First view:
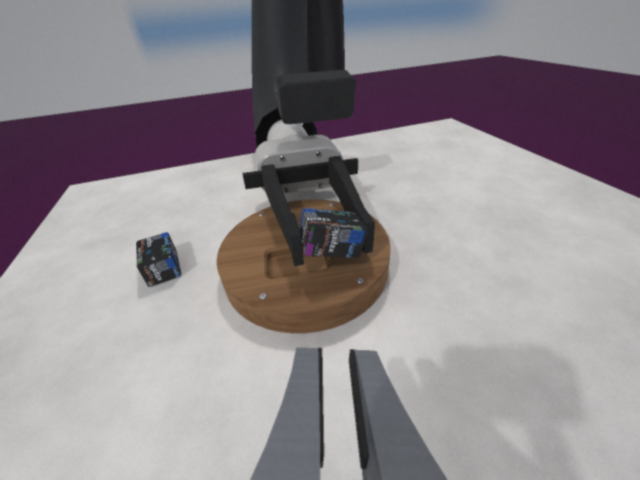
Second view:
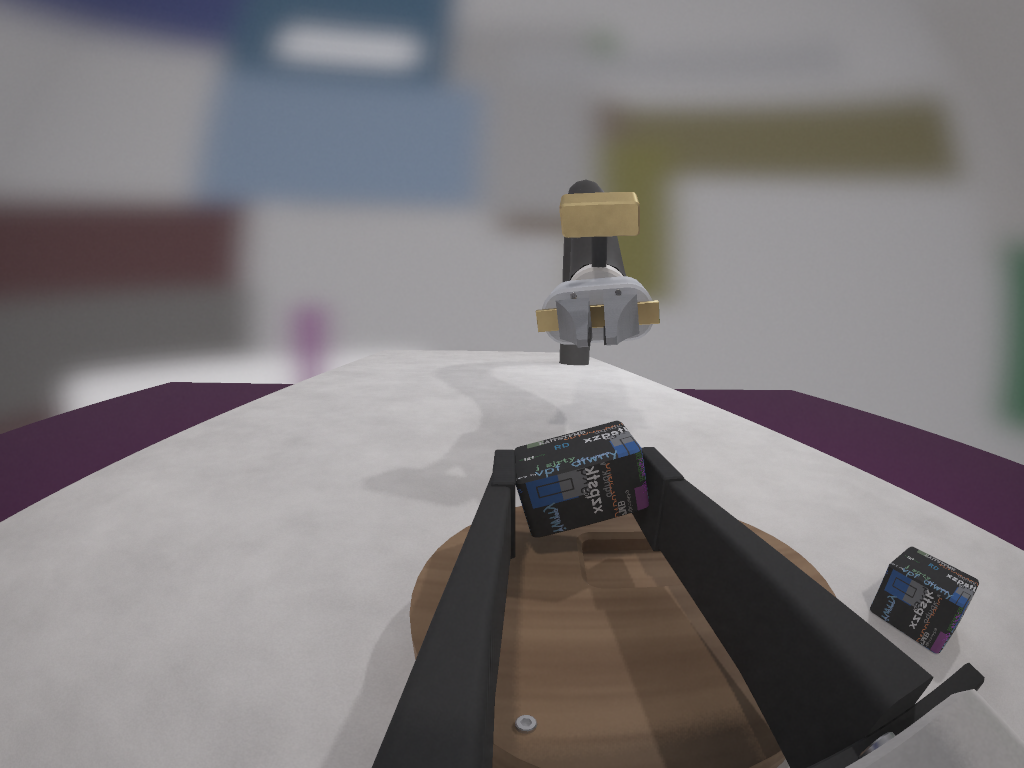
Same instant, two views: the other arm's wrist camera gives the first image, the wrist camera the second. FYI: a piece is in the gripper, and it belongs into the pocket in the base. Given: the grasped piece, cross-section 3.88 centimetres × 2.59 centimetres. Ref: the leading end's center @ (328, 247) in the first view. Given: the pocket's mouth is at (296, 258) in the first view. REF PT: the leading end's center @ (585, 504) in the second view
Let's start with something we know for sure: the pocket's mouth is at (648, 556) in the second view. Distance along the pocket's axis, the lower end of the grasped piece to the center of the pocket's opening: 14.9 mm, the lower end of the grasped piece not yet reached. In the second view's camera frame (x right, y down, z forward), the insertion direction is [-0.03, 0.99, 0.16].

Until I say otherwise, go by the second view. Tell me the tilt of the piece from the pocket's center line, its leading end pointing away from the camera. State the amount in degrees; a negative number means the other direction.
11
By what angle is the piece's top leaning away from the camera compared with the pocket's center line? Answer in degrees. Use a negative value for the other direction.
-11
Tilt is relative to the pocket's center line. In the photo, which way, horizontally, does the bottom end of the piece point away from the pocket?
Right
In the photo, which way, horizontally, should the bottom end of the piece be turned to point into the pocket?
Left
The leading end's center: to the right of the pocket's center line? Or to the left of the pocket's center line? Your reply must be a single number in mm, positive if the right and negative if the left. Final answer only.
-24
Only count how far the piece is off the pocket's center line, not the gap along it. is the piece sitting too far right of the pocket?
no
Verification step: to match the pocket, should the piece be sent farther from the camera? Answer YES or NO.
NO
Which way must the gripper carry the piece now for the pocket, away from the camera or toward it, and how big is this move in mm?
Toward the camera, 5 mm.
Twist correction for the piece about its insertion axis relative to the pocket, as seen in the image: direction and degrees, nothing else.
clockwise 4°
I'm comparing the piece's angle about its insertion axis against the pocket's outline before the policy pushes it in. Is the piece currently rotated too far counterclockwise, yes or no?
Yes.
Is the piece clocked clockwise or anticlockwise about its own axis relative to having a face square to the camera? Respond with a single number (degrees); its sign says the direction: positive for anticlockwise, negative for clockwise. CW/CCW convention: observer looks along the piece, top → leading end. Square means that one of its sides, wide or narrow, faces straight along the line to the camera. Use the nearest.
3
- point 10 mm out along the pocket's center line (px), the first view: (295, 248)
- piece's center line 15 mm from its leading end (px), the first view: (333, 227)
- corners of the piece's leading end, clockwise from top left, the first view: (298, 236), (347, 239), (359, 257), (305, 256)
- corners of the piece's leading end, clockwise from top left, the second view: (530, 499), (627, 473), (648, 507), (534, 538)
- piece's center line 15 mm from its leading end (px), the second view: (576, 466)
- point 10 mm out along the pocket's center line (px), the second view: (652, 531)
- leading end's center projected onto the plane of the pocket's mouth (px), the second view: (581, 541)
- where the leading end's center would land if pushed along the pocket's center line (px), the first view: (329, 263)
